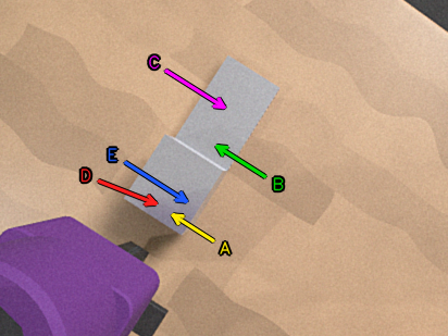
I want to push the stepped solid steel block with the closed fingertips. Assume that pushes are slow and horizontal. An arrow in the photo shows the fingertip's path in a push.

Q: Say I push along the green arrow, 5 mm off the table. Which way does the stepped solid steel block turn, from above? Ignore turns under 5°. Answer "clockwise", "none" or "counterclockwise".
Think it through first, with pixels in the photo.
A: The push goes from (264, 176) to (217, 146).
In the photo, it goes mostly left.
The center of mass is at (191, 166).
The push's line passes above the center of mass.
Pushing left, above the center of mass, turns it counterclockwise.
Answer: counterclockwise
